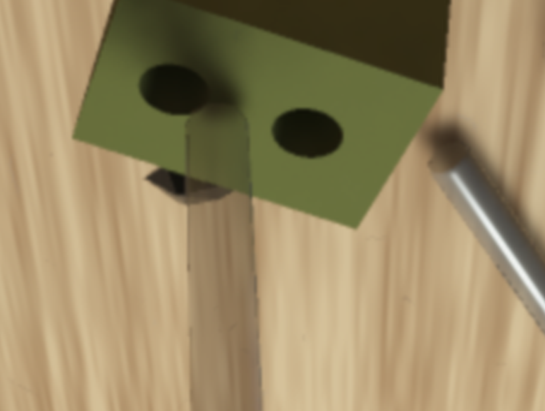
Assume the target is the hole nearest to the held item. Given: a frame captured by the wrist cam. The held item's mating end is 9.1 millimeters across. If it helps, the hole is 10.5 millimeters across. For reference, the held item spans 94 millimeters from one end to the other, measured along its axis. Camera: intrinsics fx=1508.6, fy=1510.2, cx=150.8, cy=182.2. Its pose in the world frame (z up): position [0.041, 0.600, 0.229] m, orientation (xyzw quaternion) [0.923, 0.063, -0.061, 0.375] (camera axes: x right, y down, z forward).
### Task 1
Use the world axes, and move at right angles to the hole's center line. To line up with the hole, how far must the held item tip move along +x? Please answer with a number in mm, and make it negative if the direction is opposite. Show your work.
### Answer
Move right ≈ -7.0 mm, along [1.00, -0.08, 0.01]
Move to the far side ≈ -0.8 mm, along [-0.08, -0.99, -0.09]
x: -7.0 × 1.0 + -0.8 × -0.08 = -6.9 mm
Answer: -6.9

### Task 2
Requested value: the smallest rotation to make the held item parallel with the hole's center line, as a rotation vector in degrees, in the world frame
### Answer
[-2, -11, -1]

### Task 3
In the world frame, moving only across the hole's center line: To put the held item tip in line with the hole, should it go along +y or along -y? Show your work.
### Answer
Move right ≈ -7.0 mm, along [1.00, -0.08, 0.01]
Move to the far side ≈ -0.8 mm, along [-0.08, -0.99, -0.09]
y: -7.0 × -0.08 + -0.8 × -0.99 = 1.4 mm
Answer: +y

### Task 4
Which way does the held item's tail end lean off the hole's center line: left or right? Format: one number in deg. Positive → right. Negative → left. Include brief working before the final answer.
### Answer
Leading end at (216, 121)
30 mm back along its center line: (222, 295)
If it were straight, that would be at (180, 286)
The difference has a component of 43.2 px right
At about 7.64 px/mm, that's 43.2 / 7.64 = 5.7 mm
Its tail end leans asin(5.7 / 30) = 11° that way, so its leading end points left
Answer: 11

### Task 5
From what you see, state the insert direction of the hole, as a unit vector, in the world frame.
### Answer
[0.02, 0.09, -1.00]

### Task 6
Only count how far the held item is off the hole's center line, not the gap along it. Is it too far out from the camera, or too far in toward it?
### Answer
Too far out from the camera, 0.8 mm.

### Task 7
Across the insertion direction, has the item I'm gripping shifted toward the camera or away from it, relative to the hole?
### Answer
It has shifted away from the camera.

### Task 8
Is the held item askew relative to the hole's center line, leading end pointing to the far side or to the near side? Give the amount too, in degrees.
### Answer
near side, 1°
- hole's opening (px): (174, 90)
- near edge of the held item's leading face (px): (221, 103)
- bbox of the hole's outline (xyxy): [138, 63, 209, 115]
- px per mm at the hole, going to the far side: 4.8
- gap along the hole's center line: 3.4 mm
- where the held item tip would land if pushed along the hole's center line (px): (220, 104)
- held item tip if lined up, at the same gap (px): (169, 107)
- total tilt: 11°
